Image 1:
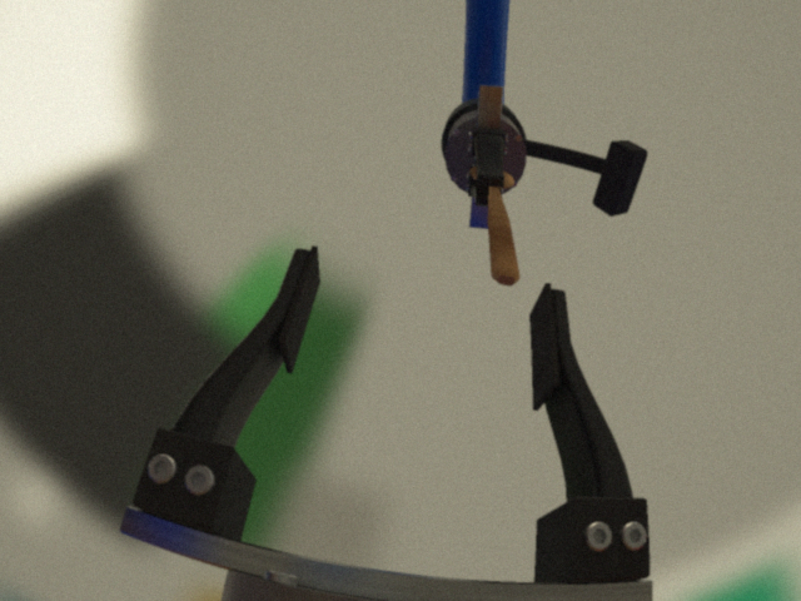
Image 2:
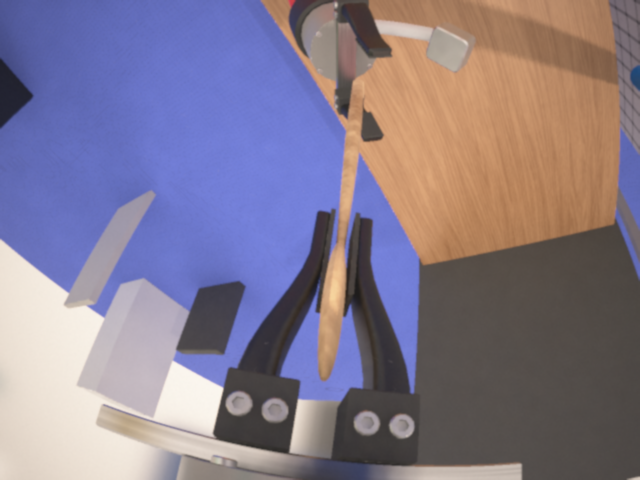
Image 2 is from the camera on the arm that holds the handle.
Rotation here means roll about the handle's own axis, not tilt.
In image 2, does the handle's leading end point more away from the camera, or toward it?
away
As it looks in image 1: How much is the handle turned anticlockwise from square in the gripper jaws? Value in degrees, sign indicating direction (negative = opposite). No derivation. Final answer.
-8
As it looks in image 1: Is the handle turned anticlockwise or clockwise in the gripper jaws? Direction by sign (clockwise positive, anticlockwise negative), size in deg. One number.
8
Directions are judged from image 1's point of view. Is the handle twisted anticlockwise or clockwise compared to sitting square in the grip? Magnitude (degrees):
clockwise, 8°
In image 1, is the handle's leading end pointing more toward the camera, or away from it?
toward
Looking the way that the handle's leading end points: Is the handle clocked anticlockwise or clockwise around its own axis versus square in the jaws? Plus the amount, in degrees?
anticlockwise, 8°
